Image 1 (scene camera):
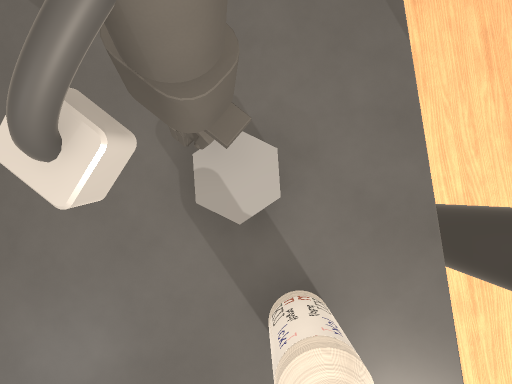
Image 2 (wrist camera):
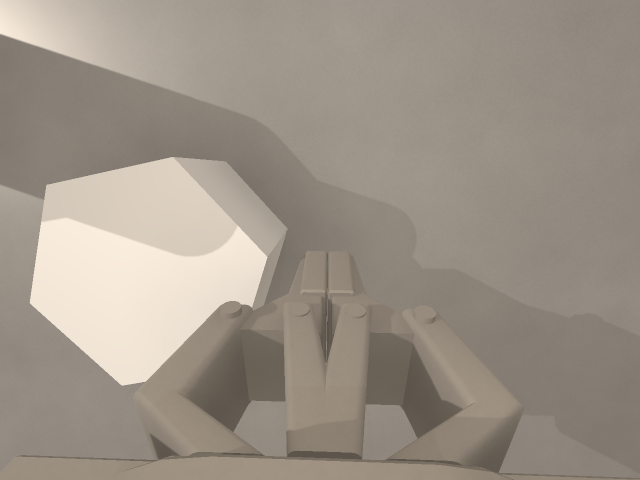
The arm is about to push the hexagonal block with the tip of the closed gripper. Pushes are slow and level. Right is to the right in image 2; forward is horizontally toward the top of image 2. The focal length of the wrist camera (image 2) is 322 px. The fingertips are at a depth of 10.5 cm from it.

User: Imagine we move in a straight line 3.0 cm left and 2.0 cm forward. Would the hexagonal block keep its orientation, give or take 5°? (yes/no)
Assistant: no
